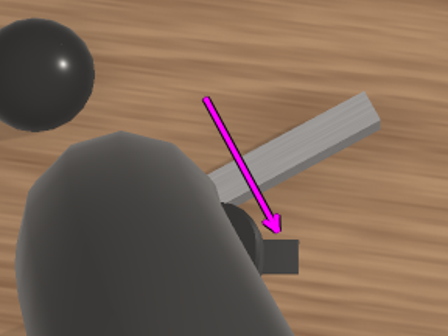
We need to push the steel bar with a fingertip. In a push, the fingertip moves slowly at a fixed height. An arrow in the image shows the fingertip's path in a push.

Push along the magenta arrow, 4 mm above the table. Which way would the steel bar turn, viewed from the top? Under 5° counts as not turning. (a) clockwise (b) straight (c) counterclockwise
c
